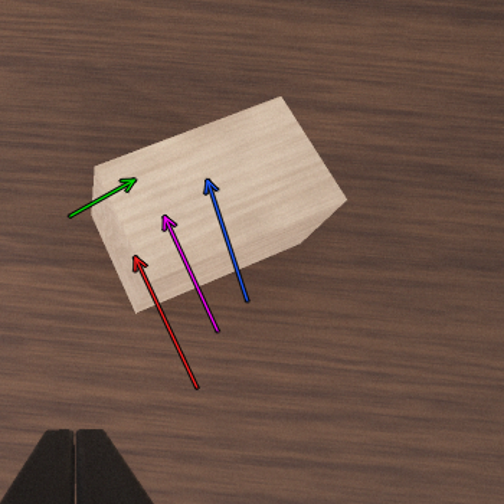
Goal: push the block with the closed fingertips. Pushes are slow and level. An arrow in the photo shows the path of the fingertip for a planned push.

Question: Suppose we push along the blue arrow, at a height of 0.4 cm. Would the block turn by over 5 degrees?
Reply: Yes
